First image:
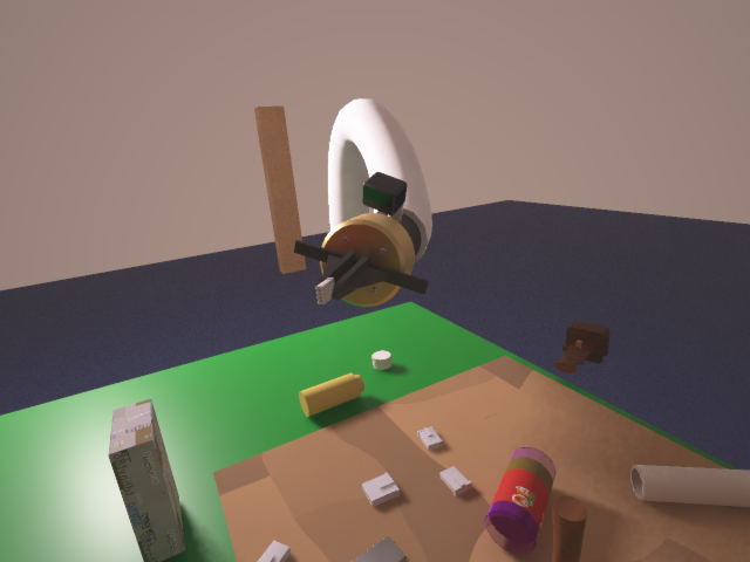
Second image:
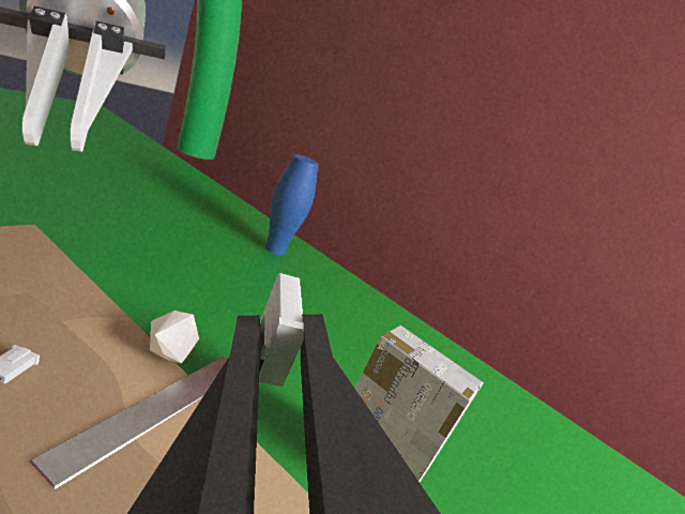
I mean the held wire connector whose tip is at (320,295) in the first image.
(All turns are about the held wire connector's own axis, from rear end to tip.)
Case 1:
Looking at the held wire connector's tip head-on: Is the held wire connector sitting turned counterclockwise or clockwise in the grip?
counterclockwise
